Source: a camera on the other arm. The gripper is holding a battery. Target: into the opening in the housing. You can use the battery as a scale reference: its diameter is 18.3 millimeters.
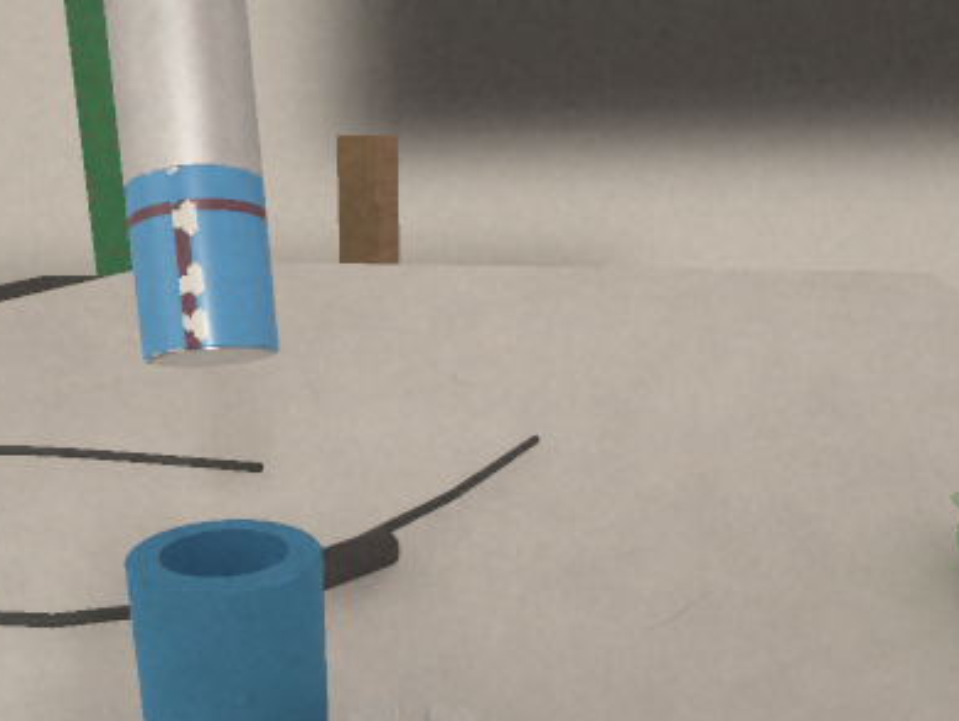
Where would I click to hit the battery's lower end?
(212, 358)
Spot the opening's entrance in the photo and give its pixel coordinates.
(224, 551)
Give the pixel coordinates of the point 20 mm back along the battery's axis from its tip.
(196, 205)
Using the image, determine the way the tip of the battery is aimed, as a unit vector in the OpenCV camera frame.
[0.09, 0.99, 0.10]
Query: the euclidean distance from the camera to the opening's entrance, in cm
14.7 cm
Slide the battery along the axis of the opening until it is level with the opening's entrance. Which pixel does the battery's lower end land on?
(226, 547)
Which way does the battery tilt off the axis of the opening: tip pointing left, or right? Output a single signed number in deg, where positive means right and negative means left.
1
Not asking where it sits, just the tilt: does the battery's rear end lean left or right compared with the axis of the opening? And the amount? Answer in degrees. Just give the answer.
1 degree left
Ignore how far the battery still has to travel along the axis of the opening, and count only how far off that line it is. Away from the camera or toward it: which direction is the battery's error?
Away from the camera.
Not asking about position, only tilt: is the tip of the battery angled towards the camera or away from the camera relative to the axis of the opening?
towards
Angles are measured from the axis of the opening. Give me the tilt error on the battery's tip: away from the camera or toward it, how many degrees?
Toward the camera, 18°
